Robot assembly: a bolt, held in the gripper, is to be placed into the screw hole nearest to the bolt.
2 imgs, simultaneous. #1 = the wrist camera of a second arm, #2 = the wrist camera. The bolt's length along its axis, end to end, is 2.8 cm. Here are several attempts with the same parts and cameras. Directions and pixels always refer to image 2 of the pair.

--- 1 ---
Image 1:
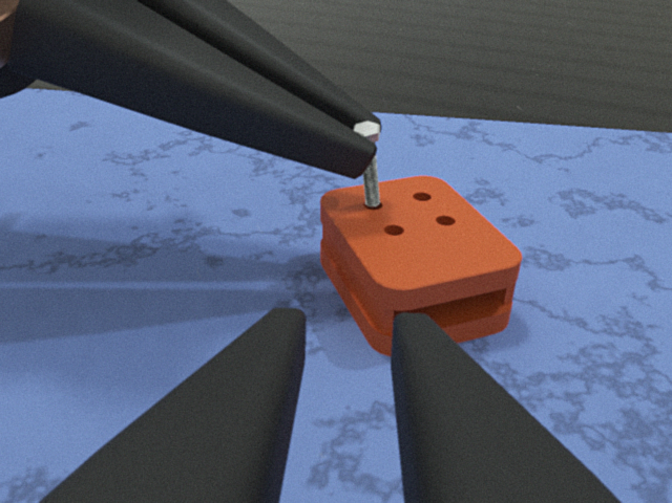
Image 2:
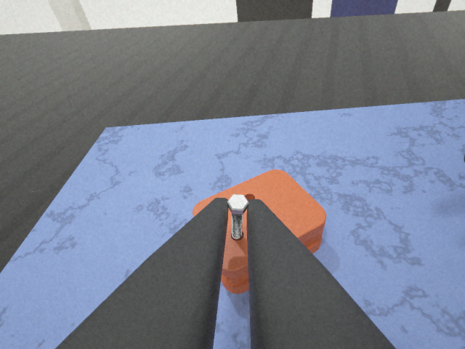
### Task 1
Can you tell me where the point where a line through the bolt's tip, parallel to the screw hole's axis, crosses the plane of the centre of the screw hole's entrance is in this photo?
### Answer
(236, 235)
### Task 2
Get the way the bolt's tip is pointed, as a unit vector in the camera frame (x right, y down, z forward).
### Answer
[-0.01, 0.65, 0.76]

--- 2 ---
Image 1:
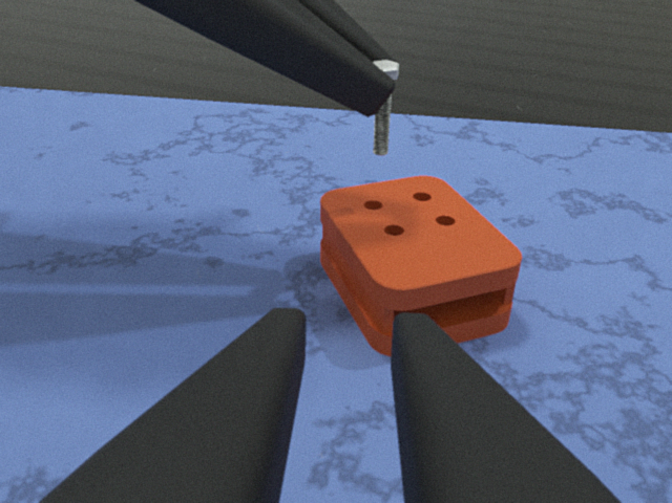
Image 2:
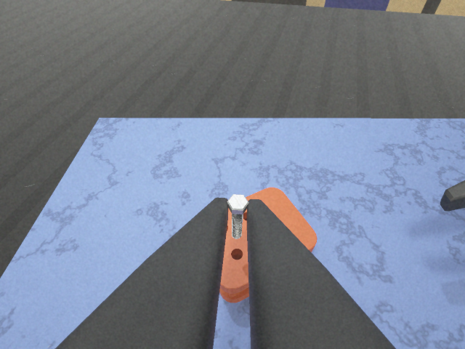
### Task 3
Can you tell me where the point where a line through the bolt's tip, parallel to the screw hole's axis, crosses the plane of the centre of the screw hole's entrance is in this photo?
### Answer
(237, 251)
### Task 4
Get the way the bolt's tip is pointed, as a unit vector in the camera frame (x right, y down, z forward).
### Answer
[-0.01, 0.65, 0.76]

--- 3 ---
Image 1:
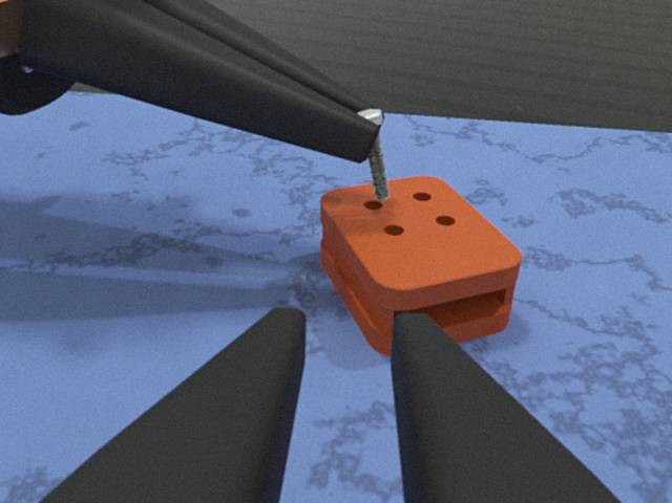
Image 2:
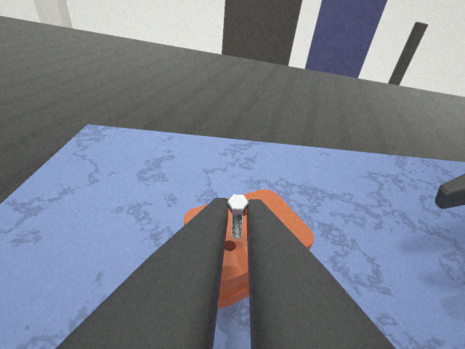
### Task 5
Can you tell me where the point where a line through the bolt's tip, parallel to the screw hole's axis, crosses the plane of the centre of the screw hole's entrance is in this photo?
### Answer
(235, 240)
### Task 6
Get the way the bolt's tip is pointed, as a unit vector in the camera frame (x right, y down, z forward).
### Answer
[-0.01, 0.65, 0.76]
